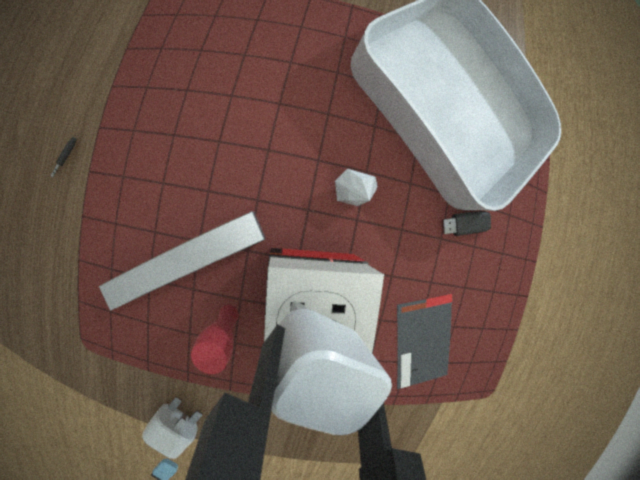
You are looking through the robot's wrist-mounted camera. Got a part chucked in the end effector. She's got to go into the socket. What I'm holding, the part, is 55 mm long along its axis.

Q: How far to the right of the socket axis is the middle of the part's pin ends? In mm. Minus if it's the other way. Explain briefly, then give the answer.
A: Tip at [306, 330], socket at [316, 324]
Gap along the axis ≈ 9.9 mm
Pushed straight in, it lands at [305, 323]
Its miss has a component of 10.7 px to the left
Scale that way ≈ 1.88 px/mm
Offset = 10.7 / 1.88 = 5.7 mm
Answer: -5.7
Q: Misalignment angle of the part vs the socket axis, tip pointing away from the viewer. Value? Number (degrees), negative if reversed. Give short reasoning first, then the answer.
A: Tip at [306, 330]
50 mm back along its center line: [331, 392]
If it were straight, that would be at [320, 386]
The difference has a component of 8.6 px away from the viewer
At about 2.26 px/mm, that's 8.6 / 2.26 = 3.8 mm
Its back end leans asin(3.8 / 50) = 4° that way, so its tip points toward the viewer
Answer: -4
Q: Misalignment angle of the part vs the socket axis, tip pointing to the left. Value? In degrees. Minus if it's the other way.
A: 3
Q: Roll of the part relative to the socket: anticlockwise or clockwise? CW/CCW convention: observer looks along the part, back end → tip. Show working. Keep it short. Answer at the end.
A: Across its tip, its midline runs from [295, 348] to [318, 312]
Matched to the socket, that would run from [304, 350] to [308, 309]
So it's rolled about 26° clockwise
Answer: Clockwise
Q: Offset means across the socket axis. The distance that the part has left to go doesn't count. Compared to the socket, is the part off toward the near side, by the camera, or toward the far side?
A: Toward the near side, 2.4 mm.
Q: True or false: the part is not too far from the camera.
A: True
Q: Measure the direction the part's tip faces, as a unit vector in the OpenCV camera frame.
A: [-0.21, -0.15, 0.97]
